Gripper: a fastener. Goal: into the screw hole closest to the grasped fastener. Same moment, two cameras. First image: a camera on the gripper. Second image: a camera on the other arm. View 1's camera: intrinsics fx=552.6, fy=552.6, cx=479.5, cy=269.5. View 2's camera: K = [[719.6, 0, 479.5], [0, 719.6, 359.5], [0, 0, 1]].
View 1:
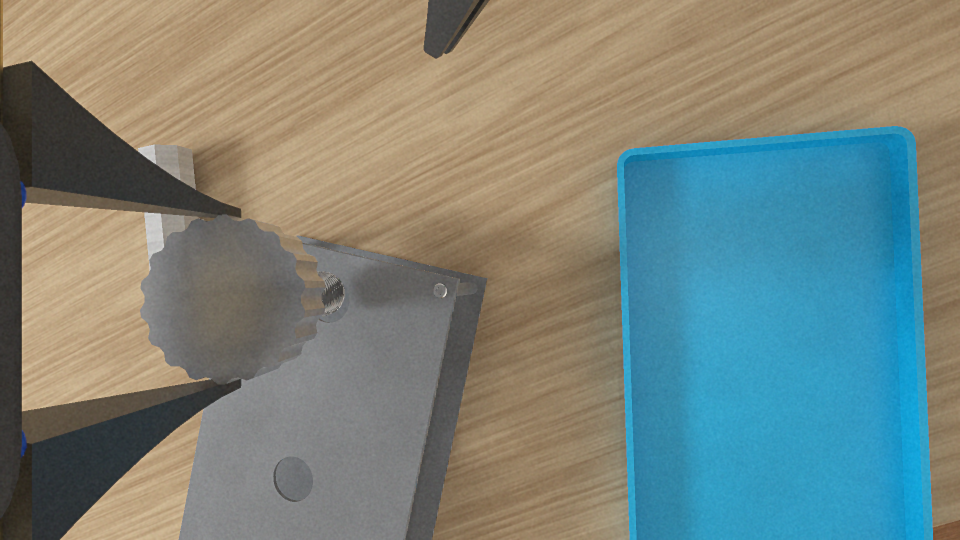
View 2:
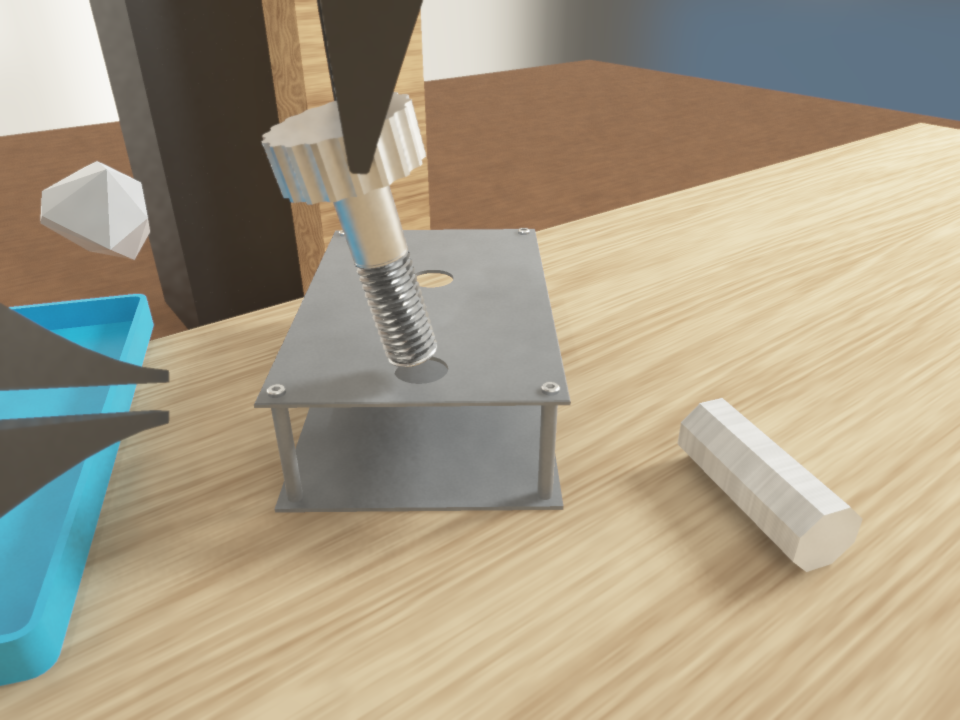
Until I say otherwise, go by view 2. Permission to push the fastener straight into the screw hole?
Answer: No. Tilt the fastener's back end 12 degrees right and 2 degrees to the far side, pivoting on its tip. Move the fastener 2.2 mm right and 2.9 mm to the far side. Then slide it straight in.
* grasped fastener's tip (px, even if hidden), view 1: [324, 293]
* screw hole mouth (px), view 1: [328, 299]
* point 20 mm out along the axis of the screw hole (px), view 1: [297, 302]
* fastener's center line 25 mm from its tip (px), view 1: [298, 294]
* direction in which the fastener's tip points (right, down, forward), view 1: [0.04, 0.02, 1.00]
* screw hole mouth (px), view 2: [421, 369]
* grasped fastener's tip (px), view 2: [412, 353]
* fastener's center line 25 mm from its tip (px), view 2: [389, 281]
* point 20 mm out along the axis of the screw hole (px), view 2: [417, 312]
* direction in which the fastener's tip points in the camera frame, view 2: [0.21, 0.81, 0.55]
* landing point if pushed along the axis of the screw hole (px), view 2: [414, 374]
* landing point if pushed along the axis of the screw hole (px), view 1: [334, 292]
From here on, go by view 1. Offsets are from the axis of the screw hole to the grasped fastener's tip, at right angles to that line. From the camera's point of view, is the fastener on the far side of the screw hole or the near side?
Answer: The near side
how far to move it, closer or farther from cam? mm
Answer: farther, 2.7 mm
